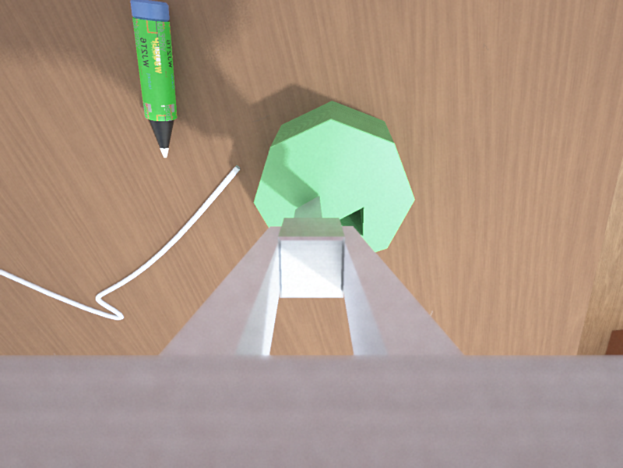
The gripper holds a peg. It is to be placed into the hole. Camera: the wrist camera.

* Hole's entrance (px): (353, 221)
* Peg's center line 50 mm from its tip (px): (311, 235)
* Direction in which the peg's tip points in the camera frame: [0.00, -0.28, 0.96]
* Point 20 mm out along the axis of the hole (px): (355, 240)
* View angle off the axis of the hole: 29.6°
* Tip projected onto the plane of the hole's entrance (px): (311, 206)
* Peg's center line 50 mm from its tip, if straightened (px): (304, 261)
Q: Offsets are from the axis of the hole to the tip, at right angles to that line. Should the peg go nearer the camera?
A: No
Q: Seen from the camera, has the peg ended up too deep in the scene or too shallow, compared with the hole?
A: Too shallow
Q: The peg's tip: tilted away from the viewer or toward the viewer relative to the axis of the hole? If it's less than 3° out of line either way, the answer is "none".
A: Away
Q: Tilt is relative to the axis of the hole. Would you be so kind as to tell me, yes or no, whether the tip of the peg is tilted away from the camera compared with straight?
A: Yes
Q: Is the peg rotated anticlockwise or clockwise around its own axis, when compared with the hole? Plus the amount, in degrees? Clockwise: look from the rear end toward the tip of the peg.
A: Clockwise, 2.5°
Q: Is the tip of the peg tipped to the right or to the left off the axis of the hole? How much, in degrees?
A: Left, 3.6°
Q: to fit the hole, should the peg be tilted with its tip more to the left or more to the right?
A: right
